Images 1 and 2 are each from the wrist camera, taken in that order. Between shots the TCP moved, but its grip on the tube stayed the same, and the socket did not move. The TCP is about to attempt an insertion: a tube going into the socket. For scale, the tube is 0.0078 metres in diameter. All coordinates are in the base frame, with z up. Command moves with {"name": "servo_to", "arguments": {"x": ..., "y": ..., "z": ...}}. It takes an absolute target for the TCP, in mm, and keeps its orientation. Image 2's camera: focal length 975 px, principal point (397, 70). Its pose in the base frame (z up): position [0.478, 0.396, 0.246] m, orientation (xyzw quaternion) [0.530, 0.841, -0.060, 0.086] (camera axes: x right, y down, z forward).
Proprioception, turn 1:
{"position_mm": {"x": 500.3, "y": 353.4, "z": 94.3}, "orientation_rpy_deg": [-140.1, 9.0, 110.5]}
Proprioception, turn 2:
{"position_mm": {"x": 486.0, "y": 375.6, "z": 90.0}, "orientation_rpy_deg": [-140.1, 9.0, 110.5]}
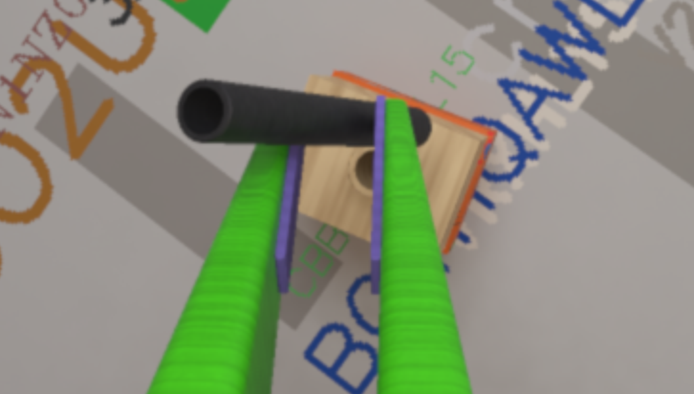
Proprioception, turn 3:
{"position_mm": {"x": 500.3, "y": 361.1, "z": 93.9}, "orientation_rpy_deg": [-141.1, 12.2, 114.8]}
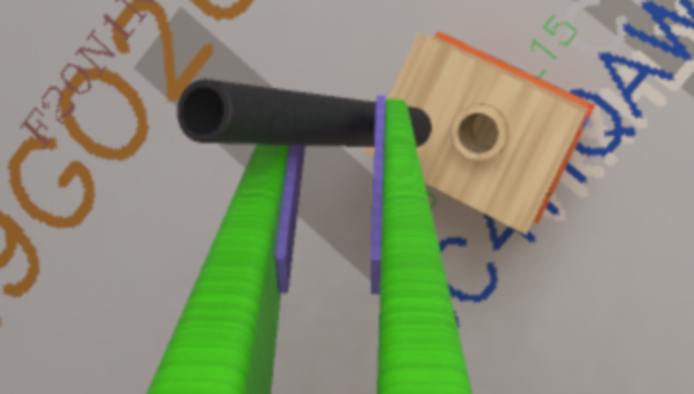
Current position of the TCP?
{"x": 500.3, "y": 361.1, "z": 93.9}
